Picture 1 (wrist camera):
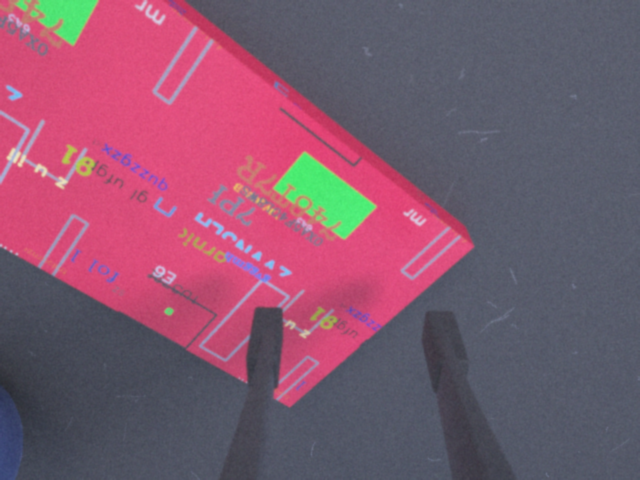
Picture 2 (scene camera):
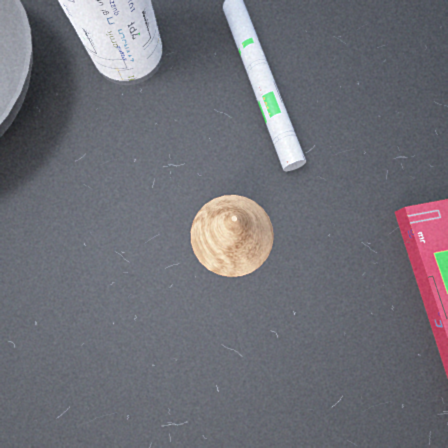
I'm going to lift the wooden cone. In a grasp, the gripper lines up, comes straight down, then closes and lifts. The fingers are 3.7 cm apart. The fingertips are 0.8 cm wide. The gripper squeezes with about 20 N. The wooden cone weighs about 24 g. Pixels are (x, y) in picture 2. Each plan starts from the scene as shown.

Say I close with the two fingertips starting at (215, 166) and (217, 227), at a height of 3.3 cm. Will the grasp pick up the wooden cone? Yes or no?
No

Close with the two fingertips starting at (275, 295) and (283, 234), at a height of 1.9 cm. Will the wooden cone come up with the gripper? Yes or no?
No
